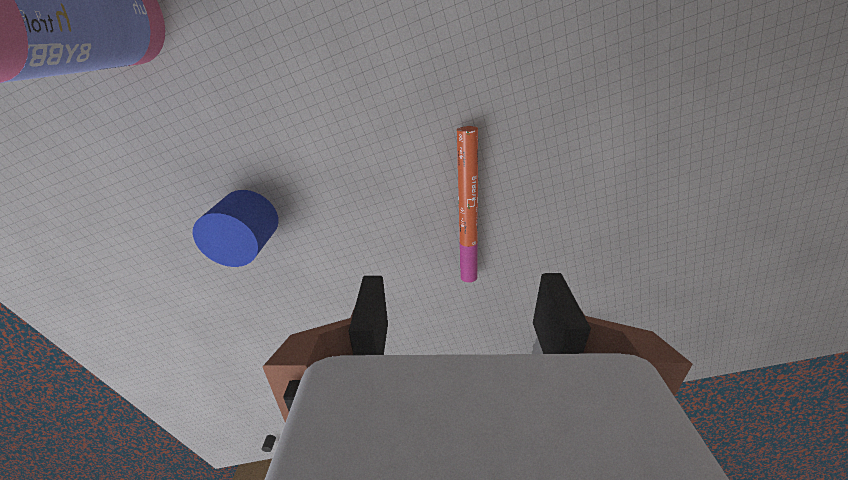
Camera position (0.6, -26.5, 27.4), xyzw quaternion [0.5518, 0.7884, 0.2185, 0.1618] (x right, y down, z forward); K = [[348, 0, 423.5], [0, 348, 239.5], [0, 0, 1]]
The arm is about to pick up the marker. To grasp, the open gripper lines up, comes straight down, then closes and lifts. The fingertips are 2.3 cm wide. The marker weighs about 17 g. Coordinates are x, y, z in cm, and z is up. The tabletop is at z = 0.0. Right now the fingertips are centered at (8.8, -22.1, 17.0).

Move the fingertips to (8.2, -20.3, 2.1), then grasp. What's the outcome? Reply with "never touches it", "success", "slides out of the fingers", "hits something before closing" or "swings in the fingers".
never touches it

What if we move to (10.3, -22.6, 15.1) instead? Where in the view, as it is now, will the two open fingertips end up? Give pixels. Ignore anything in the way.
(371, 293) and (500, 292)

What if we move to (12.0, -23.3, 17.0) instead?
(339, 345) and (475, 344)

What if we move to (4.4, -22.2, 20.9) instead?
(418, 278) and (671, 275)

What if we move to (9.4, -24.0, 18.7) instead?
(326, 330) and (494, 329)

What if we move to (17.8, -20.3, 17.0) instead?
(370, 430) and (482, 430)

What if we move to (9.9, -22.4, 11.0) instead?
(386, 241) and (493, 240)

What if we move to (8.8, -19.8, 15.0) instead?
(440, 284) and (570, 282)

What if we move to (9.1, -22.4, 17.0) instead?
(376, 303) and (526, 302)
